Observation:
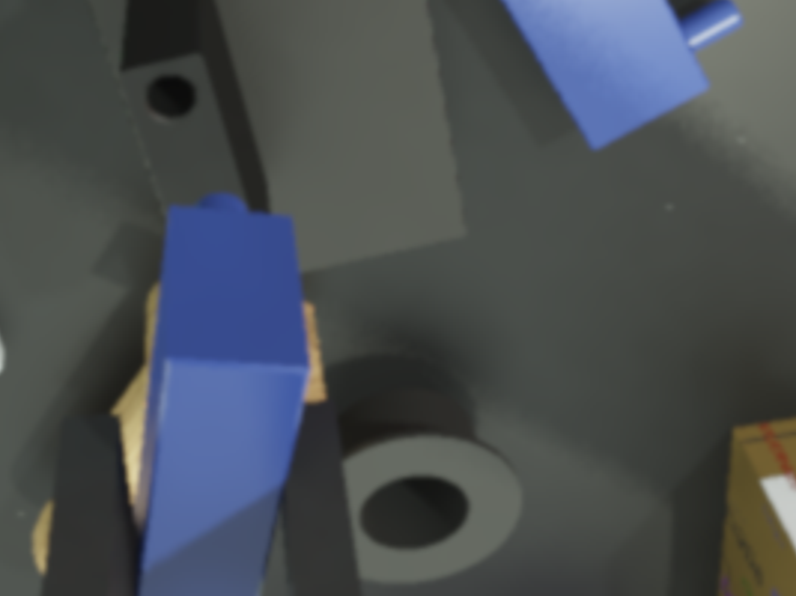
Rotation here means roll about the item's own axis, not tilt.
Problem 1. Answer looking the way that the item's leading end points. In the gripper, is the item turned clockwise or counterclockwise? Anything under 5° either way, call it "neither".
clockwise
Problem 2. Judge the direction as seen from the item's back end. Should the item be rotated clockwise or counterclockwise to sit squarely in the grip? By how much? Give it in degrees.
counterclockwise, 10°
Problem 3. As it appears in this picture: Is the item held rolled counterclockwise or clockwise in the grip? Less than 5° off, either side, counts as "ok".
clockwise
